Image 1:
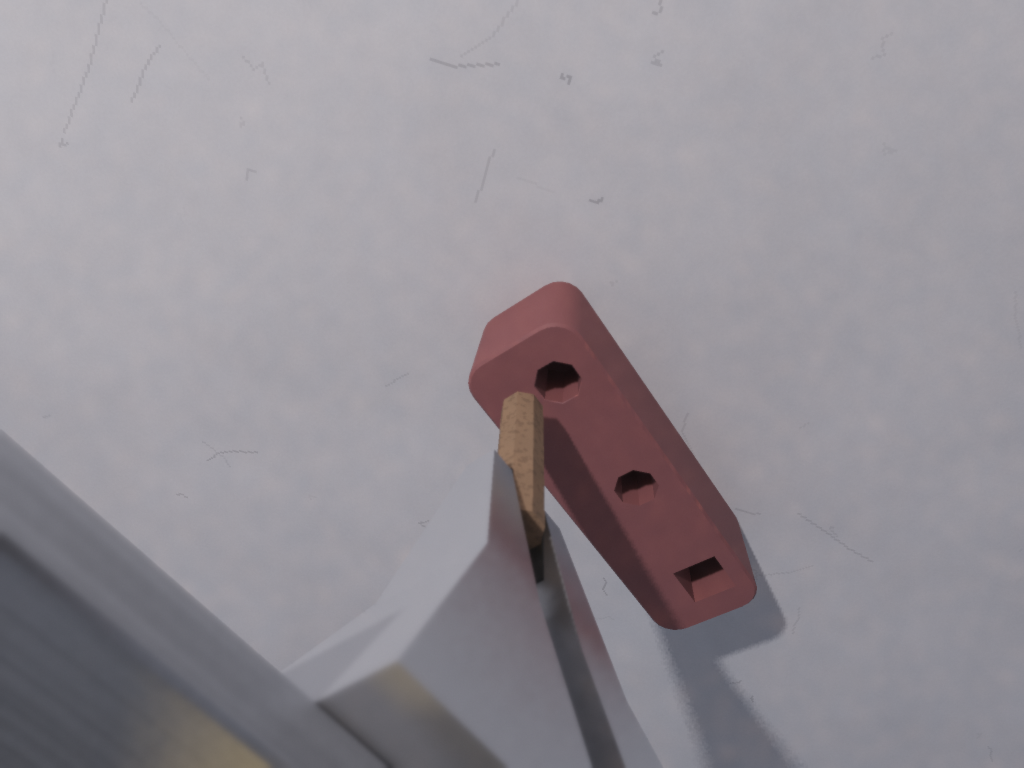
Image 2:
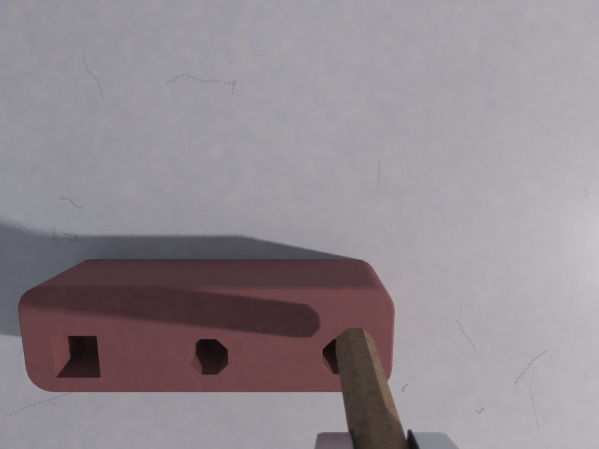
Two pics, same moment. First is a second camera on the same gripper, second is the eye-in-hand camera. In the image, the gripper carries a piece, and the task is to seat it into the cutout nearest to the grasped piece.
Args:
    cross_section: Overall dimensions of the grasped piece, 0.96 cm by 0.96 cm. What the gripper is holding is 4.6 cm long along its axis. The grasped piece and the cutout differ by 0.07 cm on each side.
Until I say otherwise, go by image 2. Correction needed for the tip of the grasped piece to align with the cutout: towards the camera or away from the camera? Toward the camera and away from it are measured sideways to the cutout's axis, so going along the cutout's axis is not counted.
Away
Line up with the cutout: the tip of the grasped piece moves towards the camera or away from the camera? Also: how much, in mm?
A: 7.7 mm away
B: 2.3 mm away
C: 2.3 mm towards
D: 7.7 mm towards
A
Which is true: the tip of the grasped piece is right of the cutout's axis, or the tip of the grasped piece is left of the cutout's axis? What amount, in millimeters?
Right, 4.2 mm
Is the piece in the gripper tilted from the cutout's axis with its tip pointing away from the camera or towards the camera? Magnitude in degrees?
Towards, 4°
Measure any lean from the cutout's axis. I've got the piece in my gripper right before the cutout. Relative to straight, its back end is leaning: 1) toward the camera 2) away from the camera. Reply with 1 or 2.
2
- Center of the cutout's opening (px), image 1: [558, 382]
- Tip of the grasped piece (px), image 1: [522, 410]
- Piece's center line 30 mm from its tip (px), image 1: [519, 480]
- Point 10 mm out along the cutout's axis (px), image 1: [556, 402]
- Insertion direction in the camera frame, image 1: [0.10, -0.48, 0.87]
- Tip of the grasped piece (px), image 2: [354, 344]
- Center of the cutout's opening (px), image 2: [341, 357]
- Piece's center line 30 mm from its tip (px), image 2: [374, 430]
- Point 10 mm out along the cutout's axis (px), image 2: [345, 376]
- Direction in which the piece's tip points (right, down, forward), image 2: [0.00, -0.26, 0.96]
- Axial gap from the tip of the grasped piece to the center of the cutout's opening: 9.2 mm
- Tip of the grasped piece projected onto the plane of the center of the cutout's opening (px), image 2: [349, 329]
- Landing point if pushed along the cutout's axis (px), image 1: [525, 391]
